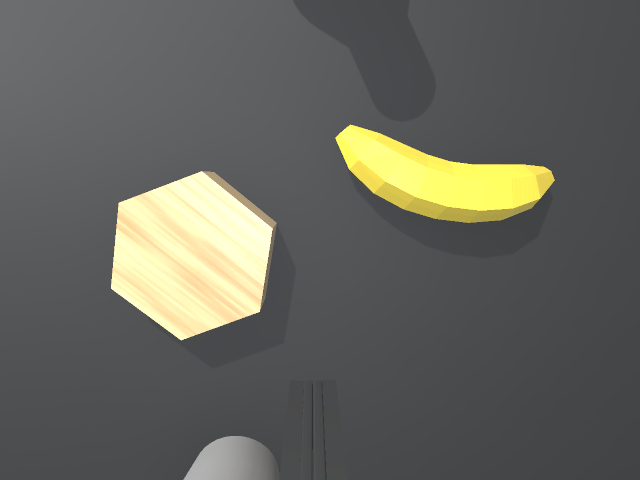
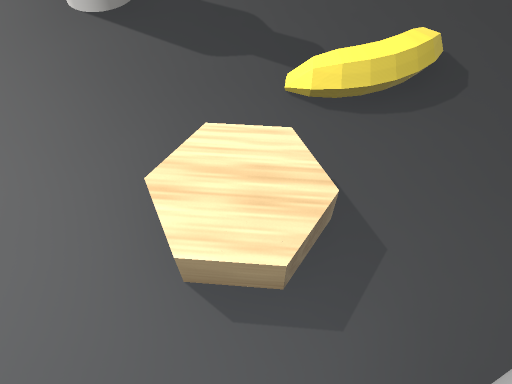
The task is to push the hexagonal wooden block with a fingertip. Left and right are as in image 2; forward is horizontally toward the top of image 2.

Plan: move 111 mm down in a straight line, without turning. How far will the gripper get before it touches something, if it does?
All the way
